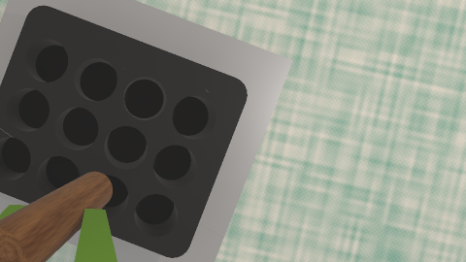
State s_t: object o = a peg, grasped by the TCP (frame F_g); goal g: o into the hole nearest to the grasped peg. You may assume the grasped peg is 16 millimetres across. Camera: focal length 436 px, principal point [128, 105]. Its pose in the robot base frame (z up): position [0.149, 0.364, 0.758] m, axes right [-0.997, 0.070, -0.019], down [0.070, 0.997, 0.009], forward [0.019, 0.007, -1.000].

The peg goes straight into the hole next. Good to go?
Not yet. Tilt the peg's tail end 9° right, pivoting on its leading end. Move the peg 4.6 mm right and 5.6 mm down in the image. Then push it straight in.

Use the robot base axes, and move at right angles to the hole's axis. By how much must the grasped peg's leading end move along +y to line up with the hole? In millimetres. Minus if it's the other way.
+5.9

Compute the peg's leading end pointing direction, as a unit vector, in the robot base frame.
[-0.15, 0.03, -0.99]

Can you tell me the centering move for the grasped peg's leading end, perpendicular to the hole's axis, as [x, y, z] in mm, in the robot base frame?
[-4.1, 5.9, 0.0]
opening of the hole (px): [107, 196]
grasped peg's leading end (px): [94, 189]
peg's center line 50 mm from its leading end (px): [56, 217]
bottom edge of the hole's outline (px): [107, 218]
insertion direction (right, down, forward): [0.02, -0.01, 1.00]
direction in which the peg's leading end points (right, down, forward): [0.17, 0.01, 0.98]

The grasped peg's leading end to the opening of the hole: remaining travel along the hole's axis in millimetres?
Can't tell exactly from nearly end-on: probably 4 to 26 mm. A look from the side would help.
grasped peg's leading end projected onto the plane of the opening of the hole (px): [97, 184]
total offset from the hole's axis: 7.2 mm
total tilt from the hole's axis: 9°
